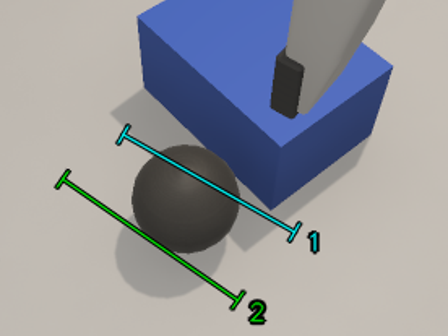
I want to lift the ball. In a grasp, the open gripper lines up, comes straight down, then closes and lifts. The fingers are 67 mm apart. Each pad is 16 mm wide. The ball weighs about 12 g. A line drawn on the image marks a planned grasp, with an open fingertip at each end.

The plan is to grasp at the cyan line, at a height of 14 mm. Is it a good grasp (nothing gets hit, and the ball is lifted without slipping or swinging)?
Yes.
